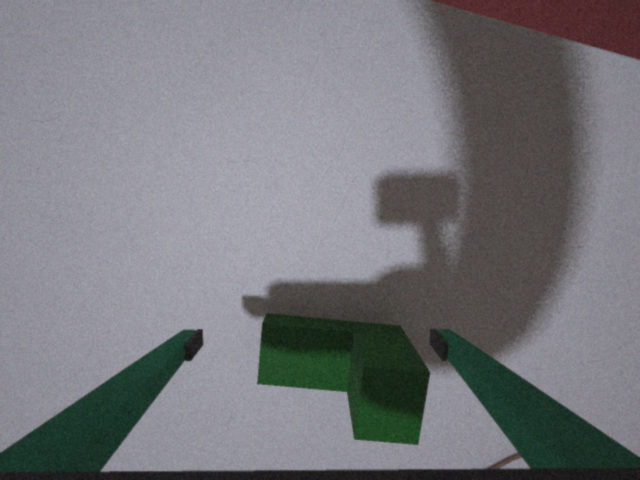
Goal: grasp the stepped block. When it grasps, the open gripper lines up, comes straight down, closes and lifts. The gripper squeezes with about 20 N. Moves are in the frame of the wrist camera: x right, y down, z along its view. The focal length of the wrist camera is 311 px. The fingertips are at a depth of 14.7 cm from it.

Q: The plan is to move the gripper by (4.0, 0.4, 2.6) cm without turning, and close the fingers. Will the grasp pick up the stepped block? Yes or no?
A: No

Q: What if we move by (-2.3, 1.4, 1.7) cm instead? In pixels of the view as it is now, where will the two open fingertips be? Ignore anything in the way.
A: (172, 353) and (375, 352)

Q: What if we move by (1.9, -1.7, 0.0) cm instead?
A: (242, 299) and (468, 299)
